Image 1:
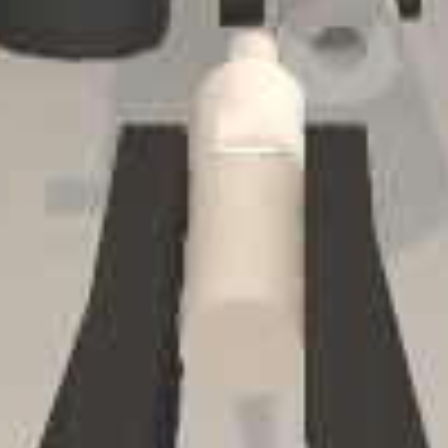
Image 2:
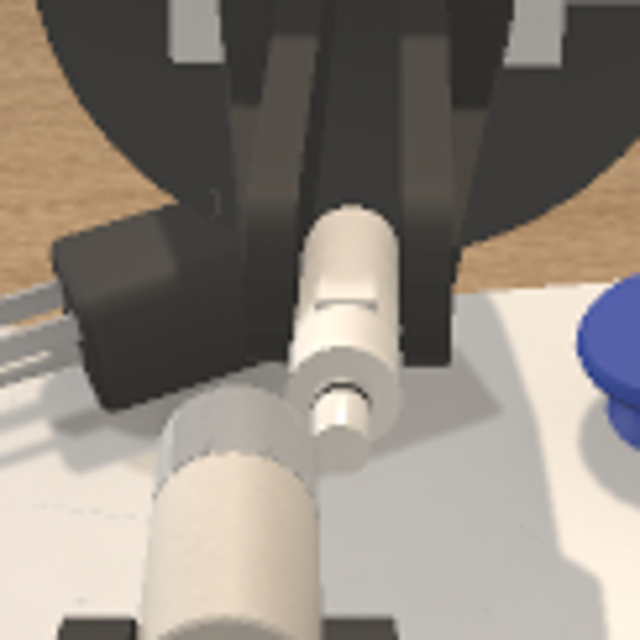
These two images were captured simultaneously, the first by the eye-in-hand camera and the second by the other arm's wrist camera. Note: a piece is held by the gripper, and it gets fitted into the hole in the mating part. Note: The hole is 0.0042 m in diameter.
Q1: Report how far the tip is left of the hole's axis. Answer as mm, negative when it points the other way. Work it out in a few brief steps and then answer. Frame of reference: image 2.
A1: Tip at (340, 450), hole at (237, 456)
Gap along the axis ≈ 0.3 mm
Pushed straight in, it lands at (340, 452)
Its miss has a component of 102.6 px right
Scale that way ≈ 15.94 px/mm
Offset = 102.6 / 15.94 = 6.4 mm
Answer: -6.4
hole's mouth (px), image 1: (338, 49)
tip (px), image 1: (253, 51)
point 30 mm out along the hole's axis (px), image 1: (380, 323)
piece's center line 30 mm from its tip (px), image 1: (241, 329)
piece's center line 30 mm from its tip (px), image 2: (351, 257)
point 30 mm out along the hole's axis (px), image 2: (245, 261)
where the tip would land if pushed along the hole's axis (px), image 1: (252, 49)
